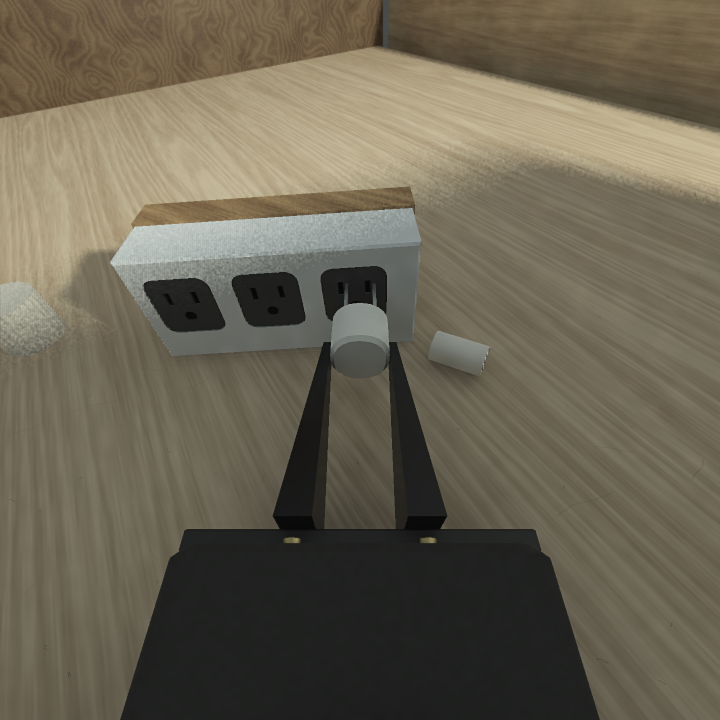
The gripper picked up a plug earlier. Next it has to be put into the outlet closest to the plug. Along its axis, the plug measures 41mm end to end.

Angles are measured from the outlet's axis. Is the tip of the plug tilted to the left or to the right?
The tip is tilted to the right.
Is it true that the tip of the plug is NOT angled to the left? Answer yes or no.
yes
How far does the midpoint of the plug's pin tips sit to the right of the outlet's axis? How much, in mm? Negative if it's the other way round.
3
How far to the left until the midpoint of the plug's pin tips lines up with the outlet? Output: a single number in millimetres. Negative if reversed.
3
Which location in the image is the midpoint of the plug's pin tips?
(360, 297)
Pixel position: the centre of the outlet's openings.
(354, 296)
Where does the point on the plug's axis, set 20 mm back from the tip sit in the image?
(360, 325)
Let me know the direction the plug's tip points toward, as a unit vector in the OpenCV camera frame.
[0.01, -0.76, 0.65]
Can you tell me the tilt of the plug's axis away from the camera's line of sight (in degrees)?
39.3
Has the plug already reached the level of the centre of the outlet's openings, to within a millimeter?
Yes
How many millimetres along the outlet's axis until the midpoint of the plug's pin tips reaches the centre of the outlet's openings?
0 mm
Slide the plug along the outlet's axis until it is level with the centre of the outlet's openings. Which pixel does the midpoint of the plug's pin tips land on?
(360, 296)
